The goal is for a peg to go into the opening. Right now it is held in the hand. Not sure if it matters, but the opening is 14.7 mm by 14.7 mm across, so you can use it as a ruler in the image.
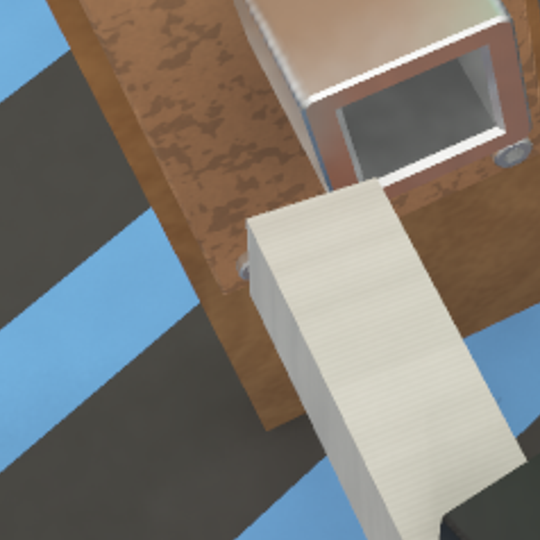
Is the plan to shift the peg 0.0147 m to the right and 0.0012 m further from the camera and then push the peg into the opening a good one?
Not yet. Roll the peg 11° anticlockwise, as seen from its back end. Then make that move, and guide it straight in.

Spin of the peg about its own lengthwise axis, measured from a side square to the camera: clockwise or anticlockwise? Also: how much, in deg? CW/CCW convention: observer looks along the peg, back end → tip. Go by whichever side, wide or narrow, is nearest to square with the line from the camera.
Clockwise, 14°
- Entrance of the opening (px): (424, 121)
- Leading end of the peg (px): (312, 236)
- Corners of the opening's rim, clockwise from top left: (343, 111), (482, 51), (499, 131), (368, 189)
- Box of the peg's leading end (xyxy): [246, 177, 376, 294]
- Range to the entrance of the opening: 20.5 cm

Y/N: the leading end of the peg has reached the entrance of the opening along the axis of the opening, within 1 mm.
No
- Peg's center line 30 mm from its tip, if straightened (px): (440, 490)
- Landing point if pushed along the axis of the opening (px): (285, 183)
